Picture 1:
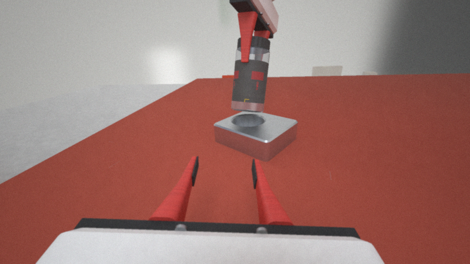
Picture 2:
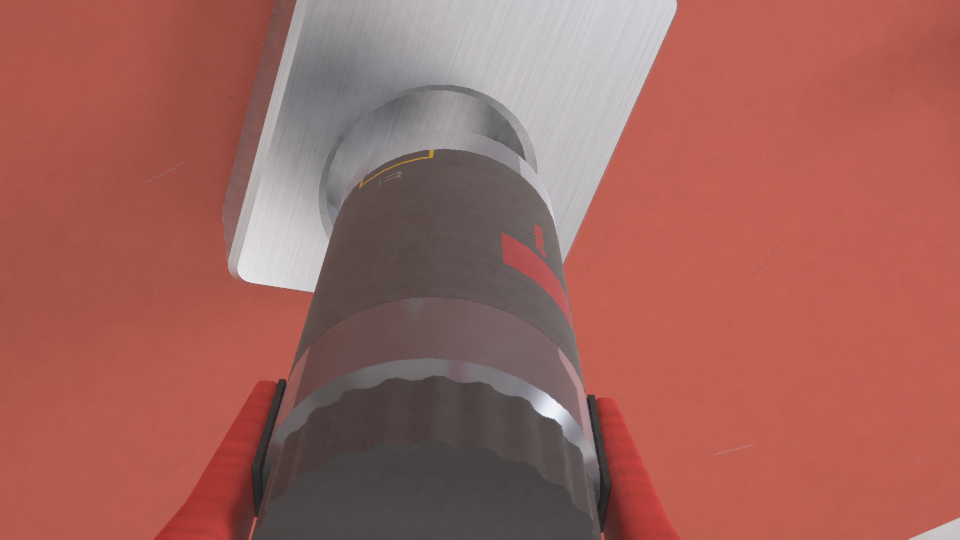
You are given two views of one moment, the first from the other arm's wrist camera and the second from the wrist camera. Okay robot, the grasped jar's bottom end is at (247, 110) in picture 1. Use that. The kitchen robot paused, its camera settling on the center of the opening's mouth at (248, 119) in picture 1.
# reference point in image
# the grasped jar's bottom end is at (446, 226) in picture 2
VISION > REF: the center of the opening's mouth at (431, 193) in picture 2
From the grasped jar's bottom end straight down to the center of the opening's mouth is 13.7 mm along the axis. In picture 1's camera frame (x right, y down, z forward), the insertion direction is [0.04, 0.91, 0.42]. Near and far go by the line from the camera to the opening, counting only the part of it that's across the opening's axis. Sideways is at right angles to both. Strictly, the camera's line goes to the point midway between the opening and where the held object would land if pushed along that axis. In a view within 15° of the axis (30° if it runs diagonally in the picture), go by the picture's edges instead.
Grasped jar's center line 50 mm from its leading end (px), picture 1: (250, 75)
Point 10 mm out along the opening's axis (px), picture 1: (248, 113)
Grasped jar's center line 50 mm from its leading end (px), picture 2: (439, 361)
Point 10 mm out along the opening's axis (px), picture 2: (442, 212)
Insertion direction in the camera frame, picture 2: [-0.29, -0.51, 0.81]
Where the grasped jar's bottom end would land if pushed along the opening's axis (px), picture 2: (431, 199)
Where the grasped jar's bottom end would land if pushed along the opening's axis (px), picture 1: (247, 119)

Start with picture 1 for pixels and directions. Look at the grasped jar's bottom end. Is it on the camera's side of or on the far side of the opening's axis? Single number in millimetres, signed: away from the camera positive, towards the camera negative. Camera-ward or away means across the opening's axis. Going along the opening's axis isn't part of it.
1

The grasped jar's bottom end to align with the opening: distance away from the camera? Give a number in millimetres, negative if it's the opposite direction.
-1

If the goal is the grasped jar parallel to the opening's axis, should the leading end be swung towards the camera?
No

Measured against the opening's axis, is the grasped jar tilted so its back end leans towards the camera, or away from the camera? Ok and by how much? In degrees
Away, 15.2 deg

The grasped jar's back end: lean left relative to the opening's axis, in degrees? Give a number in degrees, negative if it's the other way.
-6.5

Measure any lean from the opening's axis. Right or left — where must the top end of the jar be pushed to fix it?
It must be pushed to the left.
